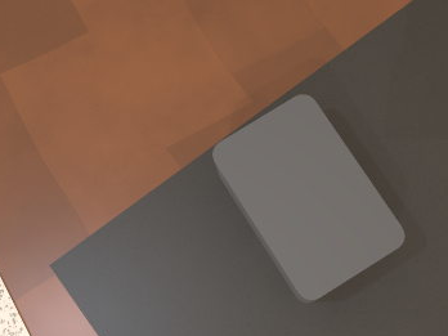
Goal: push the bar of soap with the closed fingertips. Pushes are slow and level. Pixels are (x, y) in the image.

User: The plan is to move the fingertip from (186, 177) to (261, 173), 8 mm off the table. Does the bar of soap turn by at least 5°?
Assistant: Yes.
